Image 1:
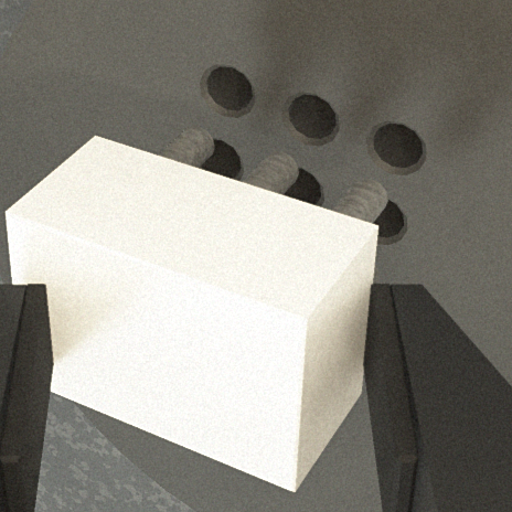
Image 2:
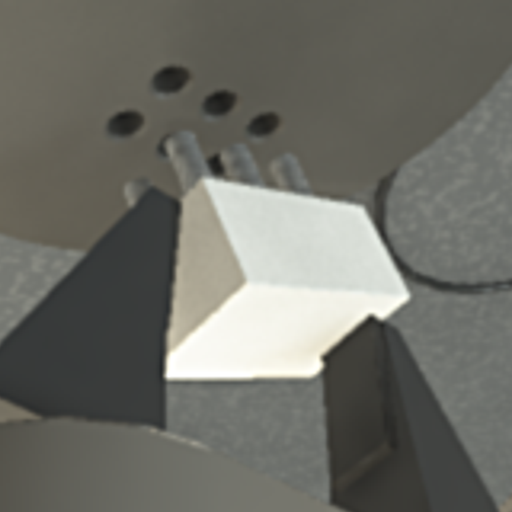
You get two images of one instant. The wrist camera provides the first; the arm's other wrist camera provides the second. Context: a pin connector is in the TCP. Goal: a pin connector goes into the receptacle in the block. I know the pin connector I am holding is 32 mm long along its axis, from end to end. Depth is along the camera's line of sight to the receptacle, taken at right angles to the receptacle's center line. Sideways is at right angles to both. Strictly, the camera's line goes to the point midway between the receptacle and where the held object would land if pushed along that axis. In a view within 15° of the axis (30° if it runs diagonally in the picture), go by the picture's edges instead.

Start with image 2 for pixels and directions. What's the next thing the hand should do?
Tilt the pin connector's back end 3 deg left and 5 deg closer to the camera, pivoting on its leading end. Turn it 7 deg clockwise, as seen from its back end. Move the pin connector 1.1 mm farther from the camera. Then guide it straight in.
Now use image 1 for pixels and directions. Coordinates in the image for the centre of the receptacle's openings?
(303, 155)
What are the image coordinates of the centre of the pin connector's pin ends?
(279, 206)
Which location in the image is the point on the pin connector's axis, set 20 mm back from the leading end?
(203, 292)
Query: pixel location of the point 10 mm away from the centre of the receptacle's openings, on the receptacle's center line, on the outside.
(276, 194)
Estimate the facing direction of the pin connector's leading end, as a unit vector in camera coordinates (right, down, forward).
[0.49, -0.50, 0.72]
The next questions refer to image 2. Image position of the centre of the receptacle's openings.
(198, 127)
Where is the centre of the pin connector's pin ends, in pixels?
(212, 174)
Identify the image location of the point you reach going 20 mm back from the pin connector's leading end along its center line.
(254, 270)
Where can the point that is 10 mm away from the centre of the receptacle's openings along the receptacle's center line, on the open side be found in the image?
(213, 169)
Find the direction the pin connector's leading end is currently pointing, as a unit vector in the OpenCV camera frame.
[-0.37, -0.78, 0.50]
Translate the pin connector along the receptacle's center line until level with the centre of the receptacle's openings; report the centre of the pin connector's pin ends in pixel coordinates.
(193, 124)
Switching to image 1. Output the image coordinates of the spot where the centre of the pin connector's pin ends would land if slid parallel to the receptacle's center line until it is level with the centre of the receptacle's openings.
(311, 159)
